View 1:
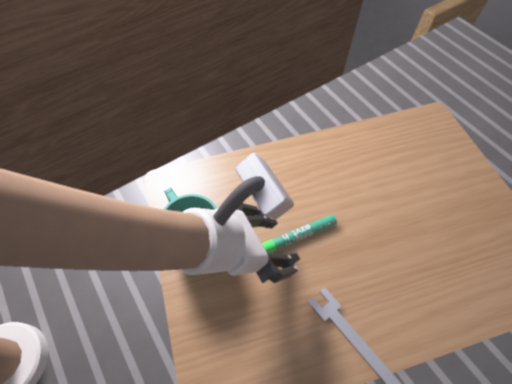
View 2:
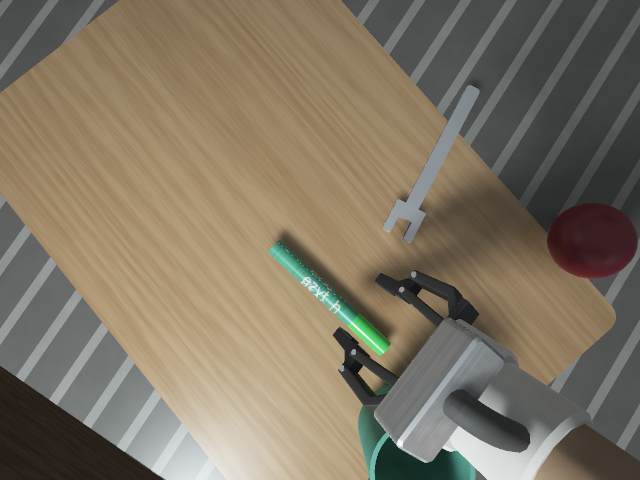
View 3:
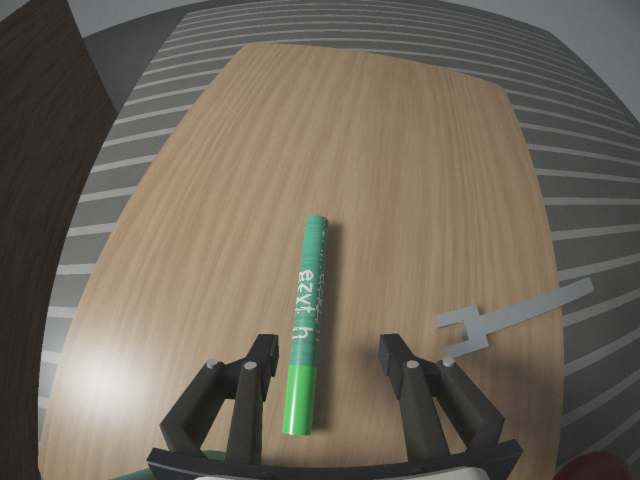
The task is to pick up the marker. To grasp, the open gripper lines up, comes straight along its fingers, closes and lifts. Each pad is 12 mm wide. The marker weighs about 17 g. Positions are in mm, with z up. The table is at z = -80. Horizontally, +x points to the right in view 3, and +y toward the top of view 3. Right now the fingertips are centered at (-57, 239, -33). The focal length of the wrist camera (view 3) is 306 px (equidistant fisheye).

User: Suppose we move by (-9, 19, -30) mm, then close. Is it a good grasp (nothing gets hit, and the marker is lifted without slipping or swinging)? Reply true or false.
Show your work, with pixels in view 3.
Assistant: Open fingertips: (270, 320) and (351, 321)
Their height above the table: 18 mm
Way in: clear.
The fingers overlap it by 3 mm from their tips.
They meet a corner or a slope.
That's too steep for friction to hold.
Answer: false
